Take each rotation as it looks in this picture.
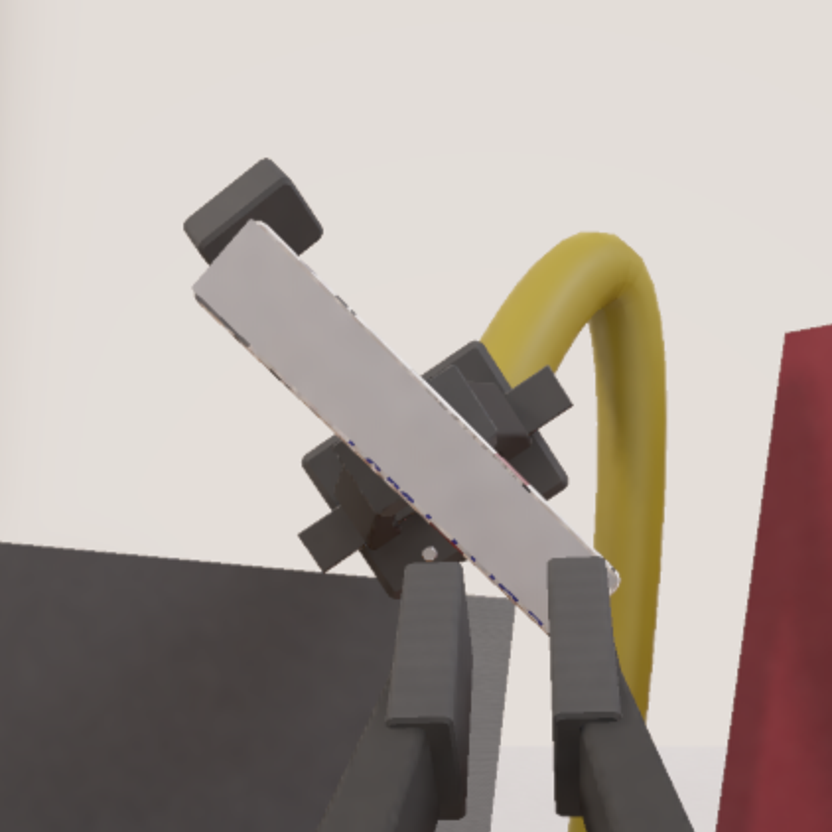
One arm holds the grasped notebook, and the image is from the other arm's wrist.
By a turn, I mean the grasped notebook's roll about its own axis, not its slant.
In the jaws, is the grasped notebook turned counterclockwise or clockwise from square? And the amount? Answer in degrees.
Counterclockwise, 13 deg
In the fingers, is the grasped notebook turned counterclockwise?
Yes
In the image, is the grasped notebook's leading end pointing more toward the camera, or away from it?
Toward
